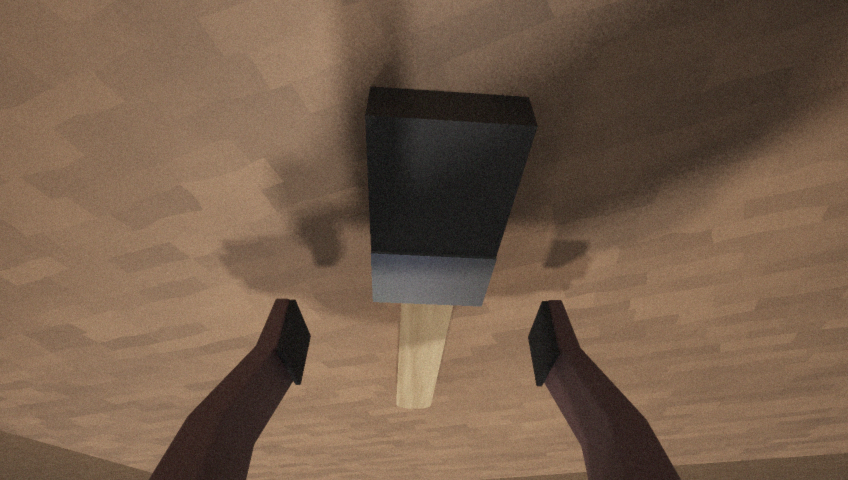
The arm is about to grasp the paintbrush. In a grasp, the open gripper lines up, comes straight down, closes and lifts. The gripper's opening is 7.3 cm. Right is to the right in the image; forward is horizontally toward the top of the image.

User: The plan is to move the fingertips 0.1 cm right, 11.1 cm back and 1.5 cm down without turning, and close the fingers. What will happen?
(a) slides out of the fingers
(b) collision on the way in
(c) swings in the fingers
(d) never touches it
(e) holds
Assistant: e

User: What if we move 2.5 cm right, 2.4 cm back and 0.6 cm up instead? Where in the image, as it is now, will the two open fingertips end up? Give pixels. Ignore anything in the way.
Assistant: (387, 368) and (595, 369)
